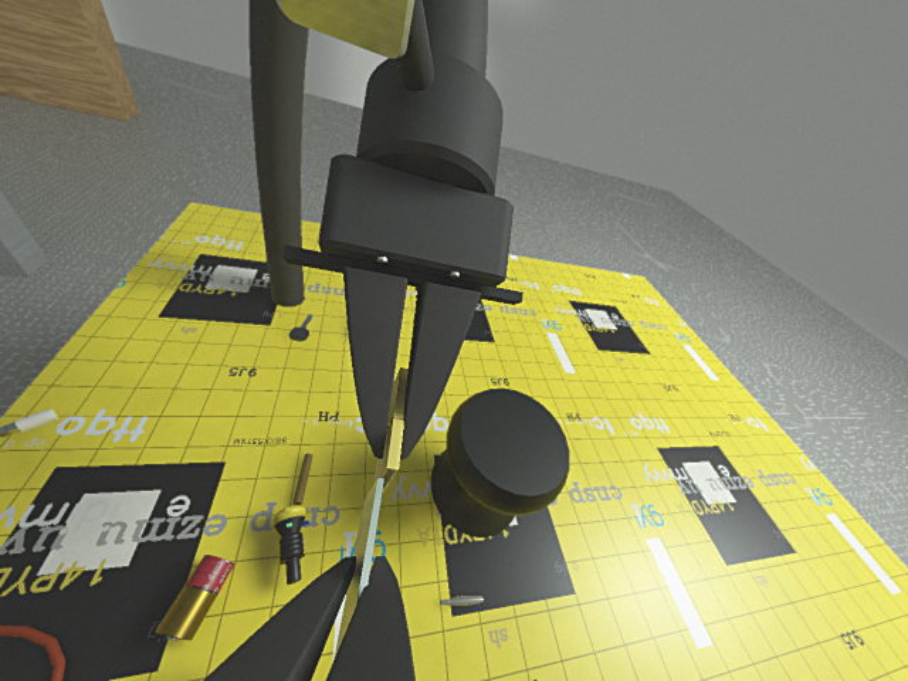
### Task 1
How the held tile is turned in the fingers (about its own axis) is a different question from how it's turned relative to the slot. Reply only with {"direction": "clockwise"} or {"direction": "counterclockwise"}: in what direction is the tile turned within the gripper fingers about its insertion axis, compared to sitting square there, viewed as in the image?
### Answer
{"direction": "clockwise"}
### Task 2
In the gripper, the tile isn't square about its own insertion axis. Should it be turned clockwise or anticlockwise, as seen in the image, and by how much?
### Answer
anticlockwise, 24.3°
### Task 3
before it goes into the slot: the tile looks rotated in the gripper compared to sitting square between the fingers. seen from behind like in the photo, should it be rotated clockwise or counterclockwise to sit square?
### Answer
counterclockwise
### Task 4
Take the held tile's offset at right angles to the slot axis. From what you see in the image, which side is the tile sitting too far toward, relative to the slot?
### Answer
The left
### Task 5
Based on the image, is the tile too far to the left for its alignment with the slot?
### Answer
Yes
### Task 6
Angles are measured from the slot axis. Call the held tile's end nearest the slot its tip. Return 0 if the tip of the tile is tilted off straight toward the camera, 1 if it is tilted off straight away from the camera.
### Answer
1
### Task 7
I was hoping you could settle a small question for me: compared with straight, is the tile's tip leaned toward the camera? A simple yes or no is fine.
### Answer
No
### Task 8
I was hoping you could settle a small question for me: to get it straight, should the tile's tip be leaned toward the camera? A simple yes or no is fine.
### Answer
Yes
